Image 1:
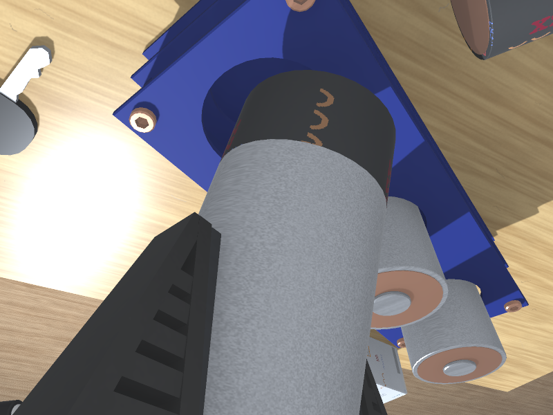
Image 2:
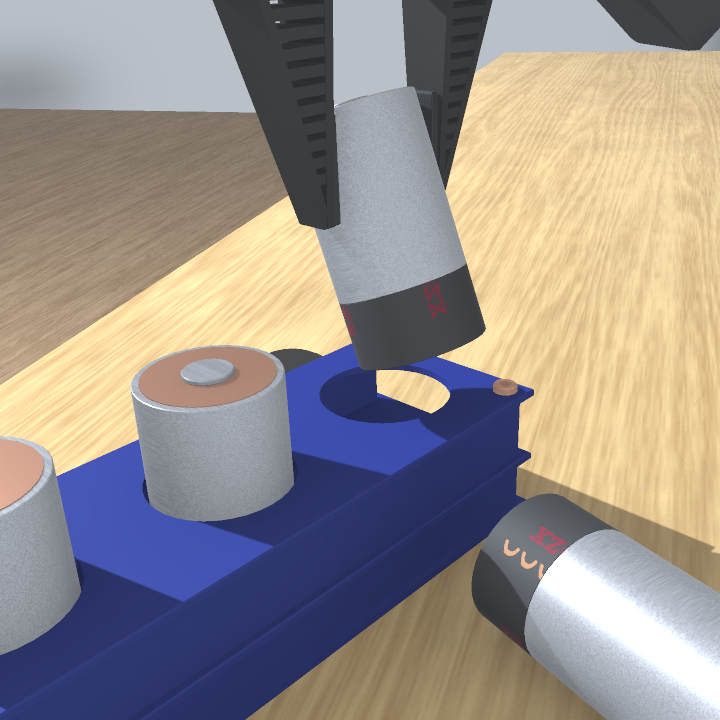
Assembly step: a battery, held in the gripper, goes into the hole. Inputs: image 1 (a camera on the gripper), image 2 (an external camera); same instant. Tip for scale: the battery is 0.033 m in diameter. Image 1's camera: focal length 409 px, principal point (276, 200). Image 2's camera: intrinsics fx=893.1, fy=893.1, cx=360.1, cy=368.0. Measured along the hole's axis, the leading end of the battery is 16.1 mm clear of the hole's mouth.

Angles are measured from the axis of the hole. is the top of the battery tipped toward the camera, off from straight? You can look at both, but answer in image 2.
no
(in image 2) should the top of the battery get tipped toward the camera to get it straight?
yes
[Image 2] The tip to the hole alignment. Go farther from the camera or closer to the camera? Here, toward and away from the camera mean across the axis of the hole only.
farther
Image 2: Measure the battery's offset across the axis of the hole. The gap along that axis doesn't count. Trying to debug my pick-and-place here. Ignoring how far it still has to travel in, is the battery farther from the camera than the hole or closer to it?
Closer
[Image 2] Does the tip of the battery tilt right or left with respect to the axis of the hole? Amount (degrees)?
16° right
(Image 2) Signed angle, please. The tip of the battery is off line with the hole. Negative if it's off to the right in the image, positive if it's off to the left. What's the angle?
-16°
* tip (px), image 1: (316, 131)
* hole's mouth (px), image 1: (270, 123)
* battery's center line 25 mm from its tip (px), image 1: (289, 231)
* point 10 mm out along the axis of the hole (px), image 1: (270, 146)
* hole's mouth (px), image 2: (384, 391)
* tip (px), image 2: (422, 348)
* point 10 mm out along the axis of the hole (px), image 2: (383, 357)
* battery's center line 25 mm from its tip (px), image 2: (393, 252)
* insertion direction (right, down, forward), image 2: [0.04, 0.90, 0.43]
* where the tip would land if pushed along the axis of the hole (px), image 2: (423, 405)
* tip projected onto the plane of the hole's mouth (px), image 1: (310, 93)
